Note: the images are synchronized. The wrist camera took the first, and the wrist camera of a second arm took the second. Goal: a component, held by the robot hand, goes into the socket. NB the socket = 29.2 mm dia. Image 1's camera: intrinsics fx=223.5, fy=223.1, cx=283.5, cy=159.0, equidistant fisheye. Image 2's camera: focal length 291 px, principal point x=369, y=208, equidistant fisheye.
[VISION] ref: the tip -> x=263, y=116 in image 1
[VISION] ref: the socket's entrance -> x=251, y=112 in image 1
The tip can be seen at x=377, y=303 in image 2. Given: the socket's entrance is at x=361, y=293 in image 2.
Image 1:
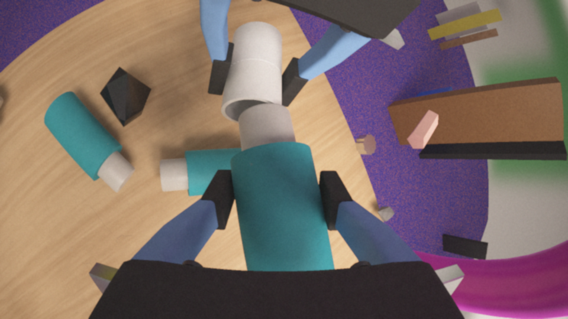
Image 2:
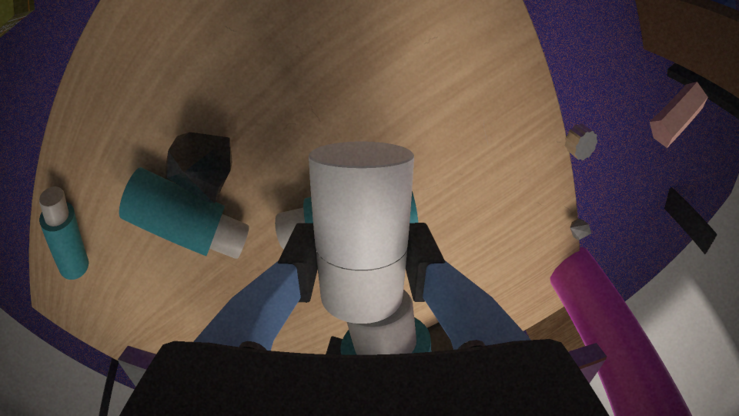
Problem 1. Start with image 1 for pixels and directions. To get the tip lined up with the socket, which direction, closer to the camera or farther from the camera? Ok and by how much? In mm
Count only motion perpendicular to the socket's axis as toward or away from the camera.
farther, 2 mm

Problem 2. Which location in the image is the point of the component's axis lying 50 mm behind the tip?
x=279, y=208

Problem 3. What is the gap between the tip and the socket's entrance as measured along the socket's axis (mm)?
3 mm

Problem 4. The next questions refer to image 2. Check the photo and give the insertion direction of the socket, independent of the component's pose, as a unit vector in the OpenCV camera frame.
[0.01, -0.91, -0.42]

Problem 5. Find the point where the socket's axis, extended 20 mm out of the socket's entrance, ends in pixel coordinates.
x=361, y=326

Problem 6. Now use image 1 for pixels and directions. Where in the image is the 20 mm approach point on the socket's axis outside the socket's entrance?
x=249, y=146

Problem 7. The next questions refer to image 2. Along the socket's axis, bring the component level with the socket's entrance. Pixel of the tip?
x=377, y=299

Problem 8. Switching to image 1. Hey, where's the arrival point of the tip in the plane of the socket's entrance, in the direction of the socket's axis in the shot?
x=264, y=112

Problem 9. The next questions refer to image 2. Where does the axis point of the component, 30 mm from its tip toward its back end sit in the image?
x=386, y=350

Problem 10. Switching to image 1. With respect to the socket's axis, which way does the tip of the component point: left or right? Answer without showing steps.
left
